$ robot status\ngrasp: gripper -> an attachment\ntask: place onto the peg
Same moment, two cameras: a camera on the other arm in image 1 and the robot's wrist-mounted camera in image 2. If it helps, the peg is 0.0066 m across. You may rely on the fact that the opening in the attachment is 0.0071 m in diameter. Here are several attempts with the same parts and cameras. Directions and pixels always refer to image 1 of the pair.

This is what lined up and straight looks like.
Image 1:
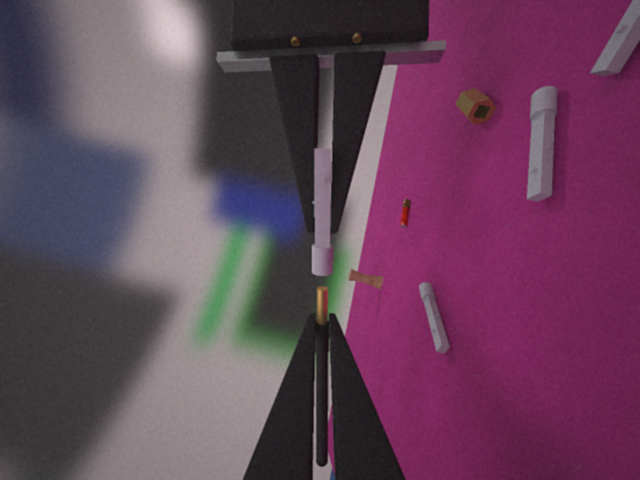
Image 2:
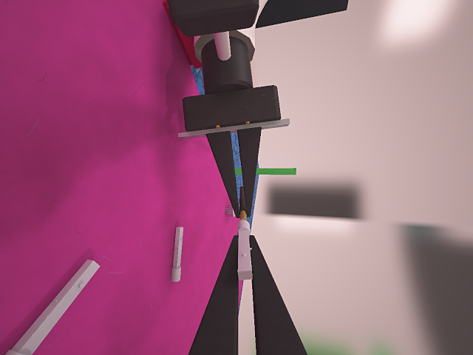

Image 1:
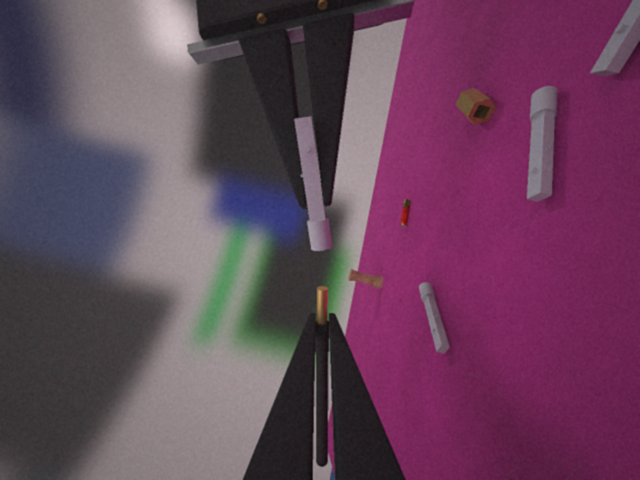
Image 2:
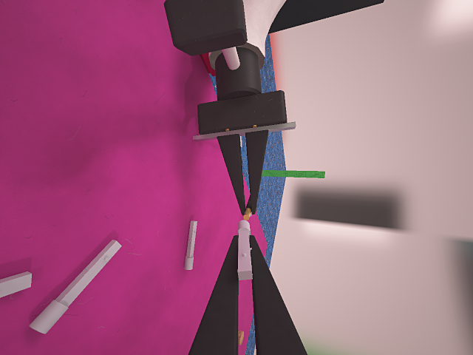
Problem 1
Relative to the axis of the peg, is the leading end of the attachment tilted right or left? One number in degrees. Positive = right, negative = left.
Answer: 8
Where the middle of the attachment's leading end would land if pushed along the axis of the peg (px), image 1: (321, 289)
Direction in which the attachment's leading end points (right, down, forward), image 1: [0.14, 0.97, 0.19]
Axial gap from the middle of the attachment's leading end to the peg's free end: 25.5 mm

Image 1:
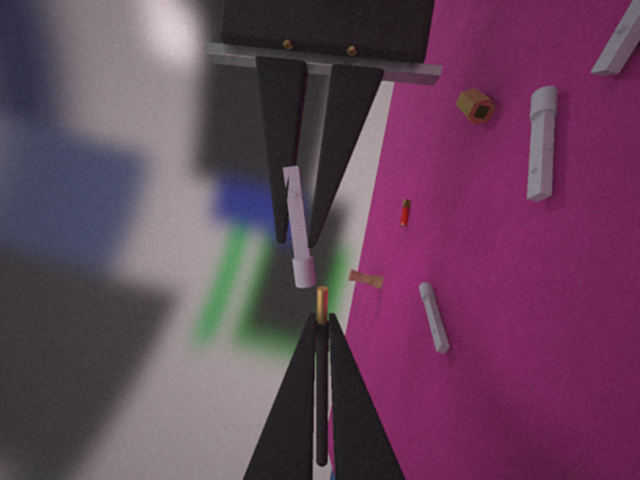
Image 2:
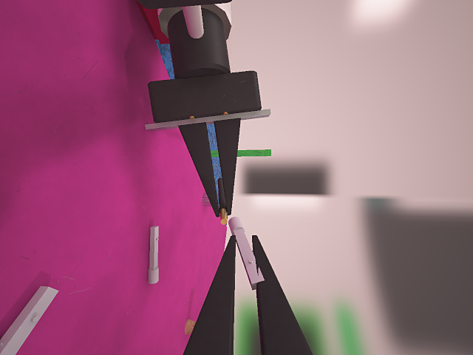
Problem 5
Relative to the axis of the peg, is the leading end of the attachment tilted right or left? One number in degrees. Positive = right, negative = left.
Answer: 7
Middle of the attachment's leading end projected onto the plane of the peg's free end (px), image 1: (306, 287)
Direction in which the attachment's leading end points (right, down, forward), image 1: [0.12, 0.99, 0.10]
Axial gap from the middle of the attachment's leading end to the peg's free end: 1.9 mm

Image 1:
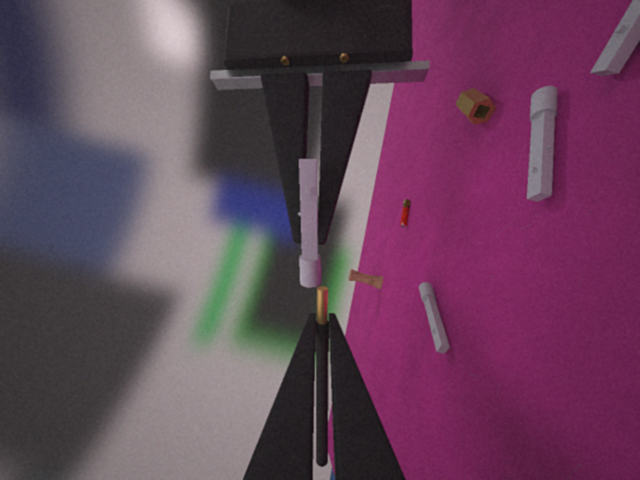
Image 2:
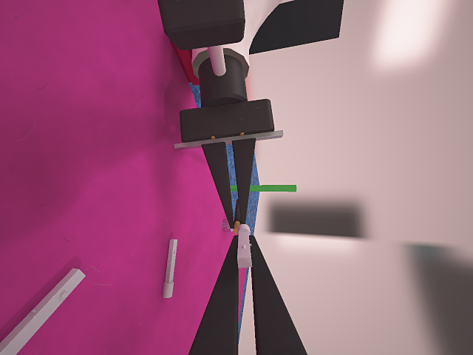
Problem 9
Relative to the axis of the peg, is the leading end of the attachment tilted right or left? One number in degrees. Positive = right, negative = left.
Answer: 0
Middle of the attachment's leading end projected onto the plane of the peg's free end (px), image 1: (310, 290)
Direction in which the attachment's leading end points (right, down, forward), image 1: [0.01, 0.95, 0.31]
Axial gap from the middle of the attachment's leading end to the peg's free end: 4.6 mm
